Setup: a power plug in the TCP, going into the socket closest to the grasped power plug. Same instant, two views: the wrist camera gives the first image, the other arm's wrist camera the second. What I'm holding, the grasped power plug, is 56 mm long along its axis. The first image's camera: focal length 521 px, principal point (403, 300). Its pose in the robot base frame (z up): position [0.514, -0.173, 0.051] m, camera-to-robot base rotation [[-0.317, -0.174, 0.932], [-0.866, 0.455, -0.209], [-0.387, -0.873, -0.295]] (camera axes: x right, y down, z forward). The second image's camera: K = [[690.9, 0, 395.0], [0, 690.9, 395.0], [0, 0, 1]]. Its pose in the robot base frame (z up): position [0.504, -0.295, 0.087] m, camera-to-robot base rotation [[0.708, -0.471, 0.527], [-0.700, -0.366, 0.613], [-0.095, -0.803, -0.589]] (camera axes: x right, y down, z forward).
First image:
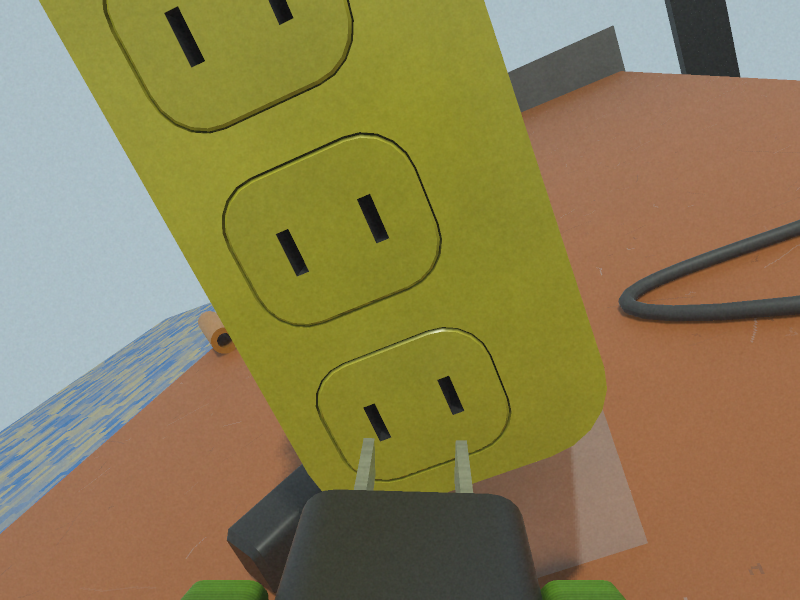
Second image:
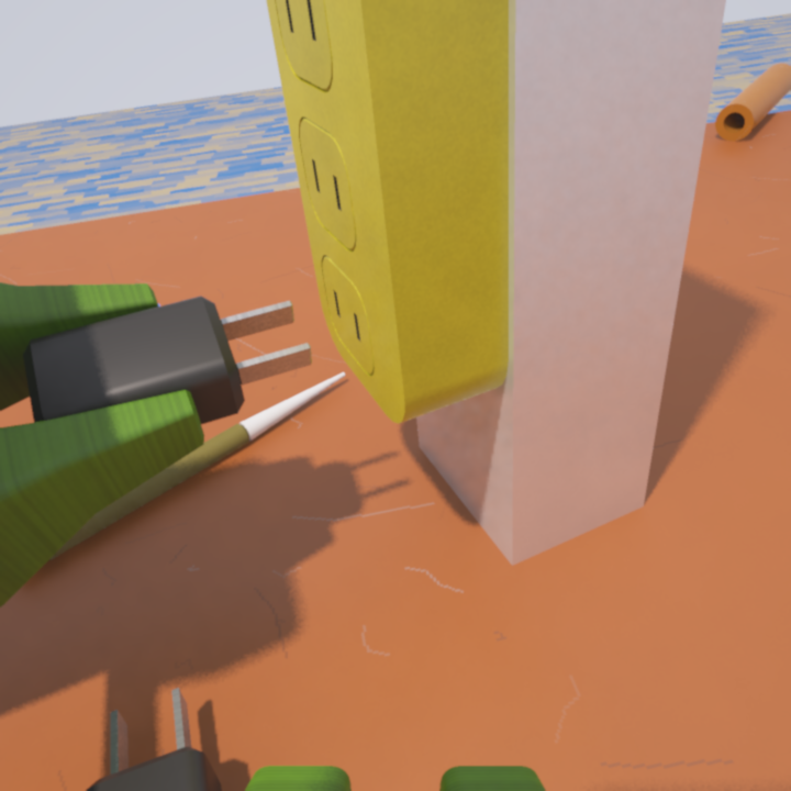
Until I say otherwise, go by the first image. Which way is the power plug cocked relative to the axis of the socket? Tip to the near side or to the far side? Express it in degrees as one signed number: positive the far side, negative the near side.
-1
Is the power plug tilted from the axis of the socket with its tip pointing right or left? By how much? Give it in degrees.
Right, 2°
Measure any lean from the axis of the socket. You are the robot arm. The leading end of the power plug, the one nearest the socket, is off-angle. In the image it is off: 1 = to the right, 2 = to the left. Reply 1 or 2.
1
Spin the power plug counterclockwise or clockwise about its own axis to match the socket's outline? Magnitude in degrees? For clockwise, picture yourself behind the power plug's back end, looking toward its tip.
Counterclockwise, 23°
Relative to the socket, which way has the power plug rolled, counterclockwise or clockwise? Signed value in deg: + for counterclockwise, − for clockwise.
-23
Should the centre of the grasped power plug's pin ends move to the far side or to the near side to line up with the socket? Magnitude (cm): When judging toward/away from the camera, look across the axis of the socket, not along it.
Near side, 0.12 cm
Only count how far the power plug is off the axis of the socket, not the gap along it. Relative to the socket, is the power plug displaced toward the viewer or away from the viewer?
Away from the viewer
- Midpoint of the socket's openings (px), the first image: (413, 409)
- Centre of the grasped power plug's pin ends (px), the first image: (414, 456)
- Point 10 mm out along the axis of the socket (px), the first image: (415, 445)
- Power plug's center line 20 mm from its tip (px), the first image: (411, 574)
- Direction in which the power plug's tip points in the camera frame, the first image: [0.04, -0.34, 0.94]
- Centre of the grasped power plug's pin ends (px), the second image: (301, 332)
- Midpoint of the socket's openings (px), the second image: (346, 315)
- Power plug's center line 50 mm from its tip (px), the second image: (70, 397)
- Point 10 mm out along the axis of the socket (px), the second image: (305, 327)
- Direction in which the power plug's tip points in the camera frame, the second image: [0.92, -0.29, 0.25]
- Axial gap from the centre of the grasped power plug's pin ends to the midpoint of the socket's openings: 1.09 cm
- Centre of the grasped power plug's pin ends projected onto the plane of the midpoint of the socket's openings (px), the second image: (346, 318)
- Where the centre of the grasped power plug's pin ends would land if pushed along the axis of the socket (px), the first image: (413, 415)
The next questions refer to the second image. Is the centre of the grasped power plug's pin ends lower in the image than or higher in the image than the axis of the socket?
Lower
